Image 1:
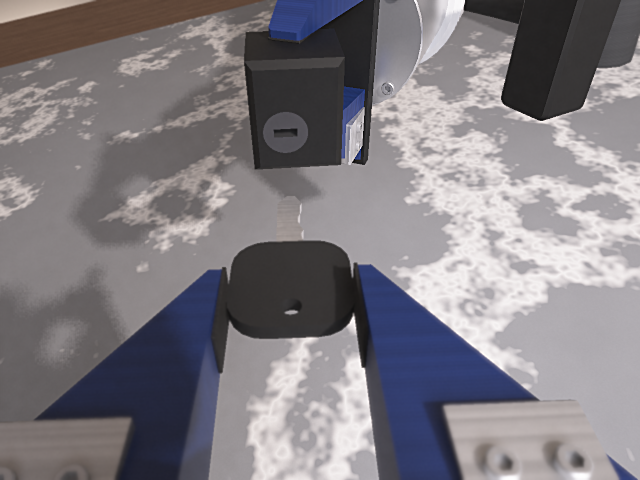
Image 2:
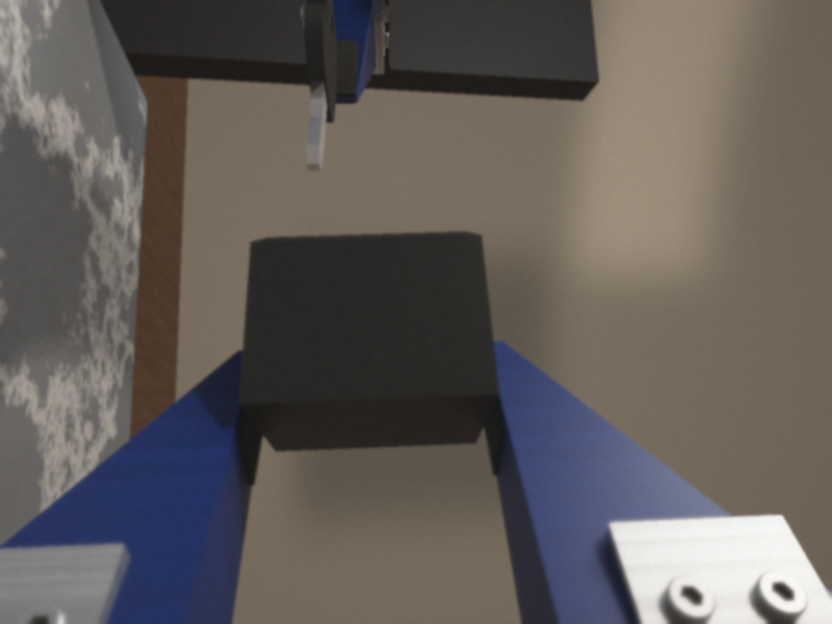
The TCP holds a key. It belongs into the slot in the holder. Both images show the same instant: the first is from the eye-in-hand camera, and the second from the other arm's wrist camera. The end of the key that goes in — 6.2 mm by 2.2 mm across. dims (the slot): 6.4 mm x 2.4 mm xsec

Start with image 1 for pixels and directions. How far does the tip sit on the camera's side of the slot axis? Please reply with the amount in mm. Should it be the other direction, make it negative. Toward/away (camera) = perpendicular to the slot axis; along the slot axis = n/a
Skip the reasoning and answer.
-6.0

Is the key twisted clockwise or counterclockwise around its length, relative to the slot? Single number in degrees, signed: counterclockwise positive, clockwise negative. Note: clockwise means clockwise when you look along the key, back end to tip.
0

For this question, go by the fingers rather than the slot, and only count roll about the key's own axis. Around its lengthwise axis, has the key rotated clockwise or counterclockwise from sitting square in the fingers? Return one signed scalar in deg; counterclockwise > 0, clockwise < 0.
0

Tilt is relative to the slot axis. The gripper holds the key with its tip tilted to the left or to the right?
The tip is tilted to the right.

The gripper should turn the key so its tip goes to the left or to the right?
So the tip goes to the left.
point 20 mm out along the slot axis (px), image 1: (289, 172)
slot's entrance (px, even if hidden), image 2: (348, 282)
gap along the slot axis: 22.9 mm

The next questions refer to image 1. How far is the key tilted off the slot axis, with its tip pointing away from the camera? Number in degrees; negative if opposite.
2
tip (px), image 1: (290, 199)
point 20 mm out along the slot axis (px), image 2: (348, 180)
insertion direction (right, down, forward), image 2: [0.04, 0.90, -0.42]
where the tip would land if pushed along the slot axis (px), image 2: (311, 283)
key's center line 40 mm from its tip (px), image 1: (291, 323)
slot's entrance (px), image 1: (285, 132)
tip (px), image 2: (313, 167)
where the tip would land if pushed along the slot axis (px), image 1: (286, 152)
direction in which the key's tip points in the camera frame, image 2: [0.01, 0.88, -0.47]
